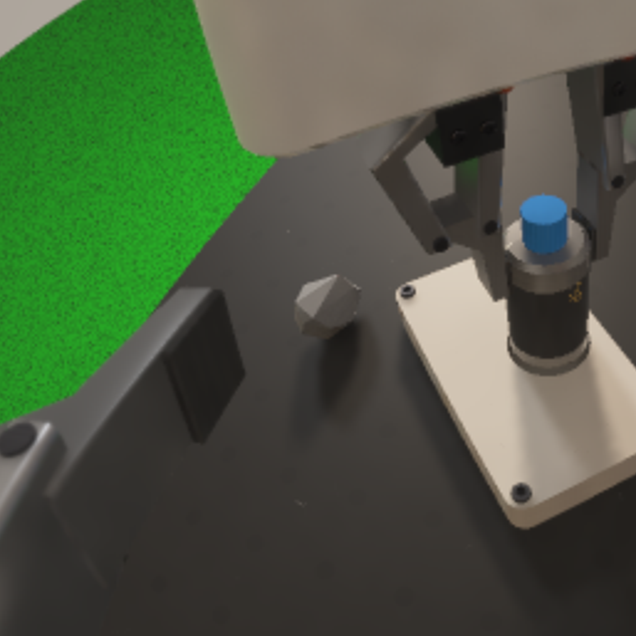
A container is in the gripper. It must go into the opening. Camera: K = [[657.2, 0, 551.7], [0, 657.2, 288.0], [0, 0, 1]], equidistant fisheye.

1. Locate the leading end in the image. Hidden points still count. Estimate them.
(549, 340)
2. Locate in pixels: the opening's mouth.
(548, 342)
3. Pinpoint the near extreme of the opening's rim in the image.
(550, 376)
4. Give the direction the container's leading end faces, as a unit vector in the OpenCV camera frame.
[0.02, 0.69, 0.72]
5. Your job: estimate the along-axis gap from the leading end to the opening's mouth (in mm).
0.9 mm
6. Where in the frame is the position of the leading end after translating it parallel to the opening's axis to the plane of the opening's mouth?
(549, 342)
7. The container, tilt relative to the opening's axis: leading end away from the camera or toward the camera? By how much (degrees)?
Away, 0.1°
